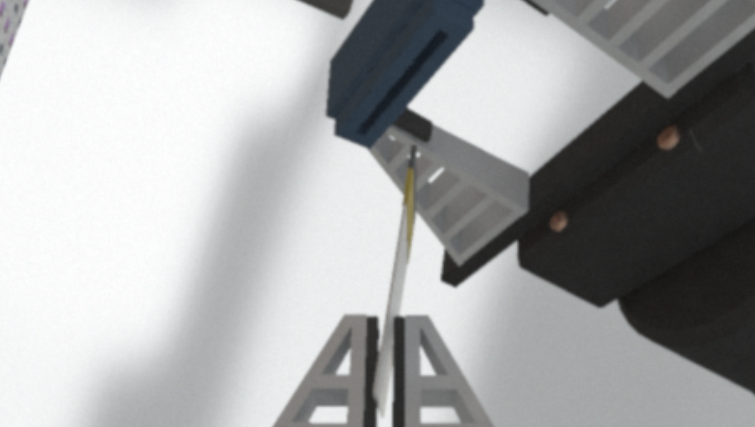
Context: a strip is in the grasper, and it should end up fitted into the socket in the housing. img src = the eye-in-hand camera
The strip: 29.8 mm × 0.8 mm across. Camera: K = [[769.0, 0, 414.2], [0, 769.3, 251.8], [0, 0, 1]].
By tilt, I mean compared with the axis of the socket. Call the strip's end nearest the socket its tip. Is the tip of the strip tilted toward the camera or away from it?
toward
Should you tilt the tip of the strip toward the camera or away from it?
away
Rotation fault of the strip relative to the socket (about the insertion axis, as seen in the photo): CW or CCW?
CCW
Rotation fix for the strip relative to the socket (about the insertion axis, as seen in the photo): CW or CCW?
CW
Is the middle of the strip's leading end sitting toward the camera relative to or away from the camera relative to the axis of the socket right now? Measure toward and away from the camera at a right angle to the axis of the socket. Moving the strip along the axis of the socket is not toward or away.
away
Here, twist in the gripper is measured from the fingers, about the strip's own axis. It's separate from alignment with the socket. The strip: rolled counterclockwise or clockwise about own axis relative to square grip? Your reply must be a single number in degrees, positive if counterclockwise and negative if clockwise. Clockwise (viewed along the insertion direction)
1.0
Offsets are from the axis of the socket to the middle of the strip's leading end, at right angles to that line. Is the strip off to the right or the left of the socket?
It's off to the right.
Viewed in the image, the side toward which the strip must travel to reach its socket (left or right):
Left
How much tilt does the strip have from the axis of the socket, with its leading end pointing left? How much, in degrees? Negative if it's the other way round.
-8.1
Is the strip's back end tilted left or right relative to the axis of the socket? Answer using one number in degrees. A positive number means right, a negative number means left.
-8.1
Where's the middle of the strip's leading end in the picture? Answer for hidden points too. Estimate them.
(414, 184)
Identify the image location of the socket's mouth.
(398, 87)
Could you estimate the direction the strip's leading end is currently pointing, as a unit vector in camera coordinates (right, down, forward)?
[0.14, -0.94, 0.32]
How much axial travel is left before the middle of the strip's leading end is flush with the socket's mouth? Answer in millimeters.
22.4 mm
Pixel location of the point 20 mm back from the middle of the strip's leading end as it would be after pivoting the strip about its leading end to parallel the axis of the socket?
(414, 282)
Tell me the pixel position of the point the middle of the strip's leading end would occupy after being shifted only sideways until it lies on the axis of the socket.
(397, 180)
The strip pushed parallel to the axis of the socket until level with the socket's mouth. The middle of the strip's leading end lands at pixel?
(413, 91)
